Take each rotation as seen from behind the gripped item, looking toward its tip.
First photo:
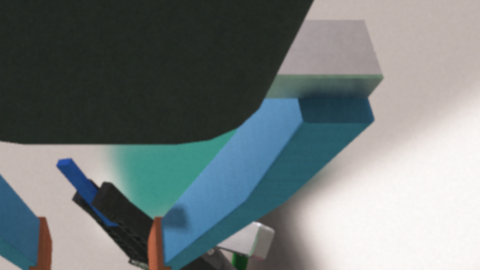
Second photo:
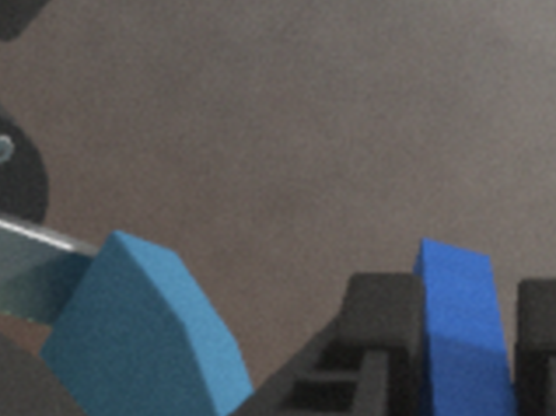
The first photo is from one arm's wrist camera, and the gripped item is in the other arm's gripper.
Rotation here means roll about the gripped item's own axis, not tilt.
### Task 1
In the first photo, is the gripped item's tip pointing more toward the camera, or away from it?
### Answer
toward
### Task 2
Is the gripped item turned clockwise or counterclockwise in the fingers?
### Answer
clockwise
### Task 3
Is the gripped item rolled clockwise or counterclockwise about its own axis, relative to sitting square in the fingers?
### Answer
clockwise
